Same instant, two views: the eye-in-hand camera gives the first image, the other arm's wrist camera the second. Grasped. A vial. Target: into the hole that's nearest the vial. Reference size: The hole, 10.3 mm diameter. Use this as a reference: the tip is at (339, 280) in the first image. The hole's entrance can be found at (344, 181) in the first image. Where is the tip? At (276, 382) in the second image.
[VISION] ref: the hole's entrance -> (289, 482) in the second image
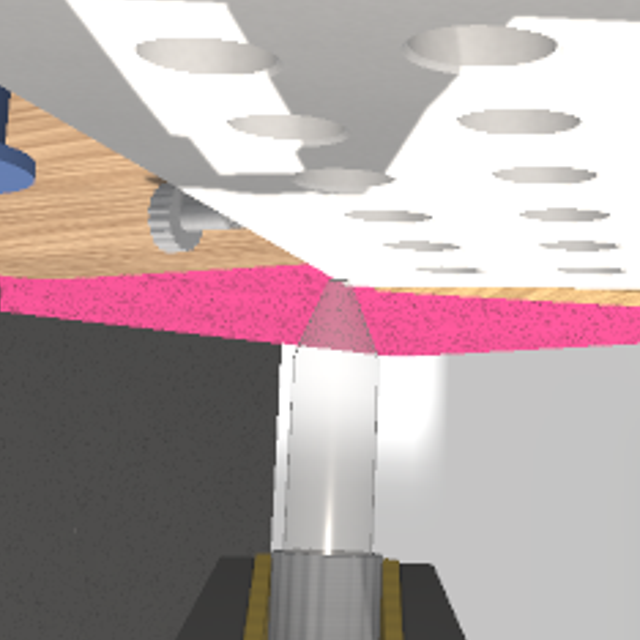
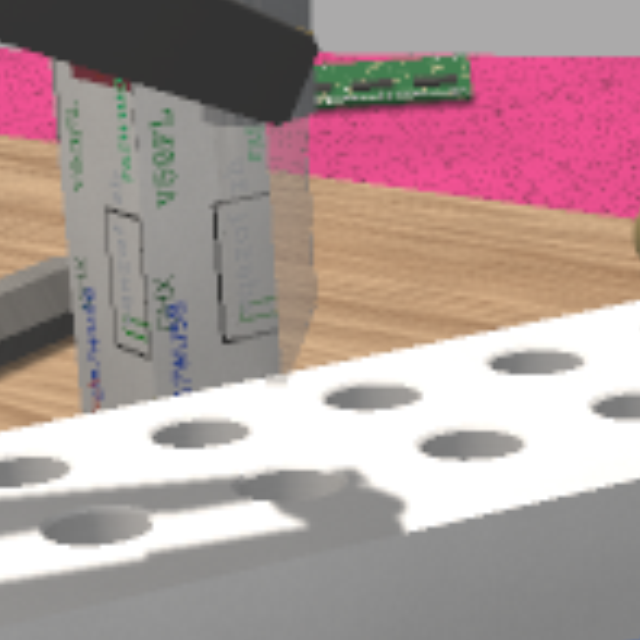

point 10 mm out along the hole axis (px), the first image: (339, 279)
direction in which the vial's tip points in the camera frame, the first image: [0.04, -0.97, 0.23]
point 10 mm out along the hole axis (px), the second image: (283, 383)
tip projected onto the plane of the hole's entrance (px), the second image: (282, 483)
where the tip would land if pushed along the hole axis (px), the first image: (344, 179)
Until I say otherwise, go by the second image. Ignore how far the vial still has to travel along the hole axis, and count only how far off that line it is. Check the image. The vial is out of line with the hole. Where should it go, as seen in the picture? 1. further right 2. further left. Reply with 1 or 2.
1
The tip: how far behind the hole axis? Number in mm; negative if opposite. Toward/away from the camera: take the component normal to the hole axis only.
-0.2
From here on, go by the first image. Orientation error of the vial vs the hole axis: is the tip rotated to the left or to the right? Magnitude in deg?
0°
